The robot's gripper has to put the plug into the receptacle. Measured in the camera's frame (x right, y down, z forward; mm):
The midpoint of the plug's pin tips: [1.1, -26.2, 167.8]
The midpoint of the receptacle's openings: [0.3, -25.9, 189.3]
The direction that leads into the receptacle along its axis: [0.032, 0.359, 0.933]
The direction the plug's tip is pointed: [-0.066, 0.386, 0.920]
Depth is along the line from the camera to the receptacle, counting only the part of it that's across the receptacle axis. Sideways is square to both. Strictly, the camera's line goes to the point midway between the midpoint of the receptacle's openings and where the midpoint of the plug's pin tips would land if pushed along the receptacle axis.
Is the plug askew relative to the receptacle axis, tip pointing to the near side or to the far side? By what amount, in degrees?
near side, 1 degree
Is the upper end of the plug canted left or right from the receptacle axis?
right
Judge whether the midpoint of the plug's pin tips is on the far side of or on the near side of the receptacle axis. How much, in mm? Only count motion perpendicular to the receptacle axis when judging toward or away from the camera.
near side, 7.5 mm
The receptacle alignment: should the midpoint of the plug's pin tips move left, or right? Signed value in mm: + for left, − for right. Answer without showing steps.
1.1
